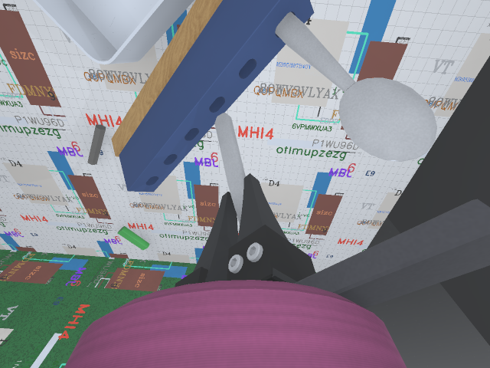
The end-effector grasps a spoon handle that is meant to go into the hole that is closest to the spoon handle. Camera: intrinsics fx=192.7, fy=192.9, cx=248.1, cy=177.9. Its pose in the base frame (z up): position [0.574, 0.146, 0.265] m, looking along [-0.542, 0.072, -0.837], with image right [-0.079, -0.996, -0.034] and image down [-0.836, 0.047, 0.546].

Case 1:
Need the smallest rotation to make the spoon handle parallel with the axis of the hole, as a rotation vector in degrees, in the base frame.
[9, 9, 11]
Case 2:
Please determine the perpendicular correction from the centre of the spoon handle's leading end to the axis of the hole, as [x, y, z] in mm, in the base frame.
[-1.6, -1.3, -1.8]
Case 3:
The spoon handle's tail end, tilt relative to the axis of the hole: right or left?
Left
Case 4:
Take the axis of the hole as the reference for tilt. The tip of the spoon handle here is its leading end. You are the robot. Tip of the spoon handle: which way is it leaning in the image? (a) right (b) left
a
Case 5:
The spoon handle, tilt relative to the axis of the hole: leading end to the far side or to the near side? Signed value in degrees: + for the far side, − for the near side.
-7.7
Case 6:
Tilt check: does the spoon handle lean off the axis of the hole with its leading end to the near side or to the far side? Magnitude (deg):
Near side, 7.7°
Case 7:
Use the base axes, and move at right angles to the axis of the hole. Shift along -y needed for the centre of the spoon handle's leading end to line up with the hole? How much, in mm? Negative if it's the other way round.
1
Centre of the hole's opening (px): [217, 104]
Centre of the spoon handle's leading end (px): [221, 115]
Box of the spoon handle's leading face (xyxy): [216, 112, 226, 118]
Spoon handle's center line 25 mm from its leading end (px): [229, 149]
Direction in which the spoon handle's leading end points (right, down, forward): [-0.23, -0.94, 0.24]
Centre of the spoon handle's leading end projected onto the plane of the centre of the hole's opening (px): [214, 103]
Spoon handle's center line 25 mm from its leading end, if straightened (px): [237, 143]
